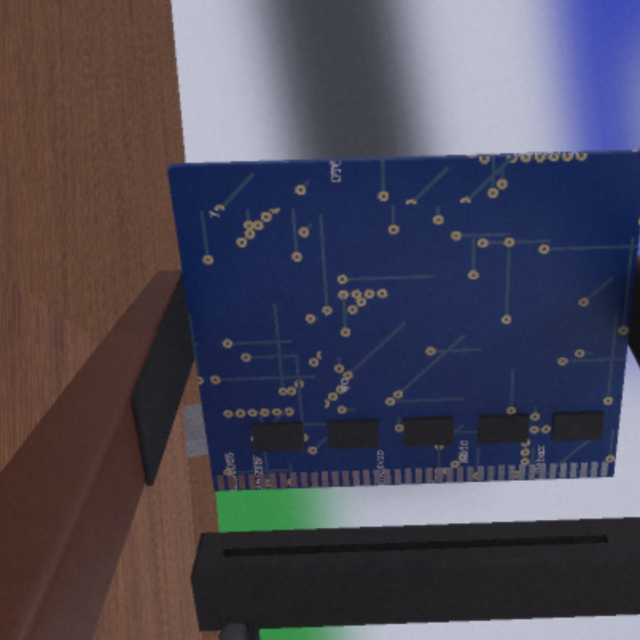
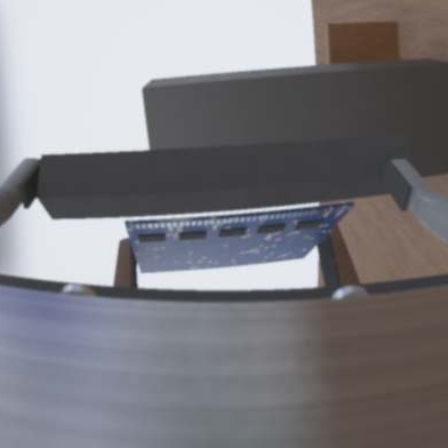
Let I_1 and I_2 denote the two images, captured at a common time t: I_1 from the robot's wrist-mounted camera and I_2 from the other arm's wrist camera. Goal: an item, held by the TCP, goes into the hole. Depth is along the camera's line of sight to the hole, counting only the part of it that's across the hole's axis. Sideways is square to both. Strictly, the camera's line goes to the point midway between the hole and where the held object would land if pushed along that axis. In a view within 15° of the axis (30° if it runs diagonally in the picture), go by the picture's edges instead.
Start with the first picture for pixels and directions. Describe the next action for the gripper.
It's lined up and straight, so push it straight in.
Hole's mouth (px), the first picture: (415, 545)
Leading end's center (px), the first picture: (414, 482)
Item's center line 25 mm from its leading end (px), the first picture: (412, 373)
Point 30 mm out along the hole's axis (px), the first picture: (413, 424)
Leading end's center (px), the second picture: (245, 214)
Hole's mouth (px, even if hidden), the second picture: (253, 193)
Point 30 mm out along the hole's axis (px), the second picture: (239, 228)
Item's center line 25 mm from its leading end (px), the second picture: (235, 238)
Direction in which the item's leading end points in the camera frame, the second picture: [0.08, -0.57, -0.82]
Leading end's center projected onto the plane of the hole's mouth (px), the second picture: (253, 193)
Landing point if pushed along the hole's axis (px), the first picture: (415, 545)
